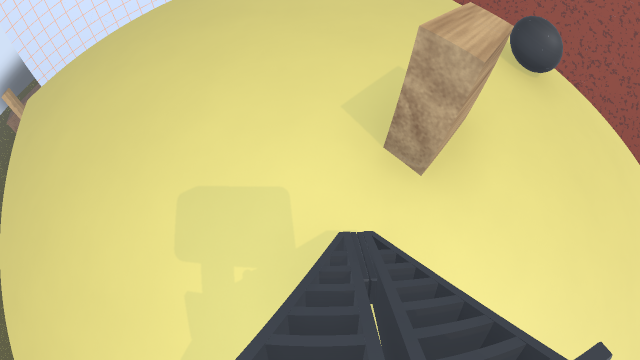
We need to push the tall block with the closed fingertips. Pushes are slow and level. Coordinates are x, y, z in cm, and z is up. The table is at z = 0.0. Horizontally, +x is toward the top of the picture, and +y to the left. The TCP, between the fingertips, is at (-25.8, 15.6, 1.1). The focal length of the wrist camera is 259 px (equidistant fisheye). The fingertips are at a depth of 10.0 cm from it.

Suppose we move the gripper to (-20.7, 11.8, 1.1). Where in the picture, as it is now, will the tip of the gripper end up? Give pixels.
(420, 143)

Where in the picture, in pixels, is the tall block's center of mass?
(451, 85)

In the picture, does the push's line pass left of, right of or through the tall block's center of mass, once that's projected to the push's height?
Through it

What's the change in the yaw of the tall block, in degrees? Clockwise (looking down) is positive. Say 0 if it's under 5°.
0
